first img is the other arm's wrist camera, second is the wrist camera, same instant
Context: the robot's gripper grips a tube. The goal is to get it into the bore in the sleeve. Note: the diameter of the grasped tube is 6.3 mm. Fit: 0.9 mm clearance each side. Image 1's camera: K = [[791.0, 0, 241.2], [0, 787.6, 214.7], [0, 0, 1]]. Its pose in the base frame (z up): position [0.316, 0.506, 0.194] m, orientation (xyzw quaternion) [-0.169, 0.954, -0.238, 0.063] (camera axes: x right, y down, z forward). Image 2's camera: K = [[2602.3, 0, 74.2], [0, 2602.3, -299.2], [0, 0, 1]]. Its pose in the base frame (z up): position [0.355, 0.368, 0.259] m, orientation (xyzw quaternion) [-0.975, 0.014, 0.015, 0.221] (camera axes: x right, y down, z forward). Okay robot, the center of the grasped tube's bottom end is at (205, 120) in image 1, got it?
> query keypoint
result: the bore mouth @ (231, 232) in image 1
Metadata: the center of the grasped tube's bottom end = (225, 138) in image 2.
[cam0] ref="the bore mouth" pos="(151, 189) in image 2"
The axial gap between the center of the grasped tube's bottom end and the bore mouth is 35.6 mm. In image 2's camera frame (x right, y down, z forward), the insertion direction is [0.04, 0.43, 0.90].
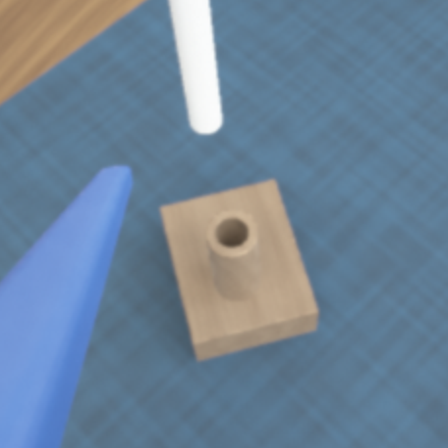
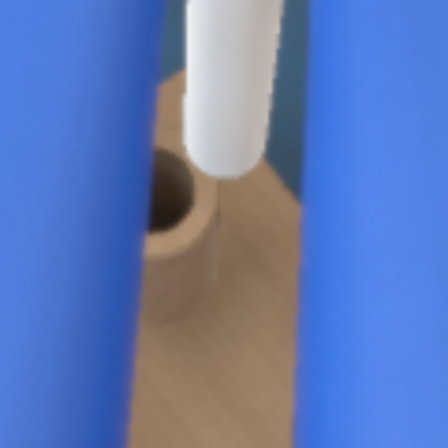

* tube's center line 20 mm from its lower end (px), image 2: (230, 59)
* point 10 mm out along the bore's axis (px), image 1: (229, 212)
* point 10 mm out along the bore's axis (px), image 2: (150, 159)

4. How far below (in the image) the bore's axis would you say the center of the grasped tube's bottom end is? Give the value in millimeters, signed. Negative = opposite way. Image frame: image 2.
5.5

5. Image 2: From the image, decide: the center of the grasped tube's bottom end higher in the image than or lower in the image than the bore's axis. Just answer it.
lower
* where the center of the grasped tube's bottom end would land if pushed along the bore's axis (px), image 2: (219, 249)
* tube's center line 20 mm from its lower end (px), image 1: (196, 56)
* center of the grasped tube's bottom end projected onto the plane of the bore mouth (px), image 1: (217, 205)
